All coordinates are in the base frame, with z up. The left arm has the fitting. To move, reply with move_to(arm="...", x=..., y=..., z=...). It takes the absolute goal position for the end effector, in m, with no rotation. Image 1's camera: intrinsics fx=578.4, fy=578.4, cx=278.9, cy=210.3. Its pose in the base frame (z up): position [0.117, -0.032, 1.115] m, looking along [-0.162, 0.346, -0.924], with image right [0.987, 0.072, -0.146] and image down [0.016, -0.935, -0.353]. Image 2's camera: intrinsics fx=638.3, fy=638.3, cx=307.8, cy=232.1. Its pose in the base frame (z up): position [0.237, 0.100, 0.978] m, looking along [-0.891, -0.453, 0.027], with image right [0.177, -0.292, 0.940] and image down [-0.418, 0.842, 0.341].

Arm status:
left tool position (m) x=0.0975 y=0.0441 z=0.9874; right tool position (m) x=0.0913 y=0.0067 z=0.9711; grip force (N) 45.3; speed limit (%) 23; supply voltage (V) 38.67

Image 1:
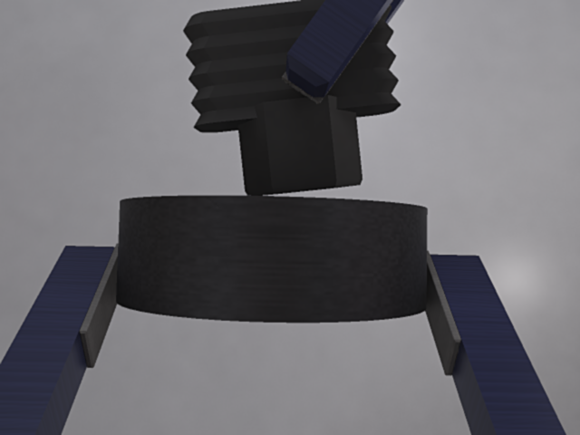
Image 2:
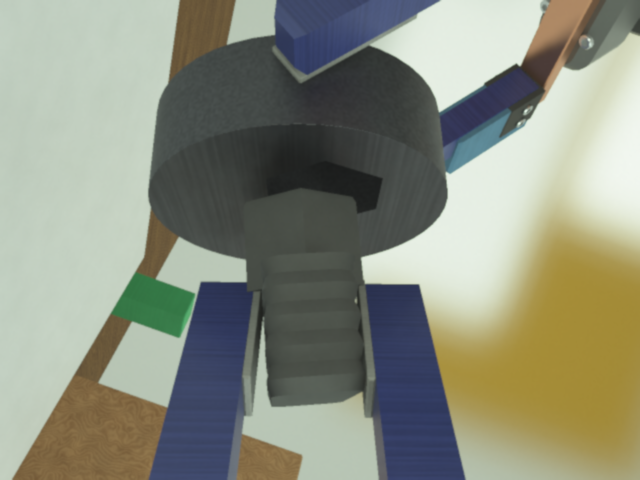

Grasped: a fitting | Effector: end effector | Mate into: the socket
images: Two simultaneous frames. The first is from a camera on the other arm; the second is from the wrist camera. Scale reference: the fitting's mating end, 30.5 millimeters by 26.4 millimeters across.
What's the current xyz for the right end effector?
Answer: x=0.0913 y=0.0067 z=0.9711
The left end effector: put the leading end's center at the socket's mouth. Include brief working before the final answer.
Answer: Now at x=0.0975 y=0.0441 z=0.9874
Move by x=0.0010 y=-0.0060 z=0.0046
x: 0.0975 + 0.0010 = 0.0985
y: 0.0441 - 0.0060 = 0.0381
z: 0.9874 + 0.0046 = 0.9920
Final answer: move_to(arm="left", x=0.0985, y=0.0381, z=0.9920)
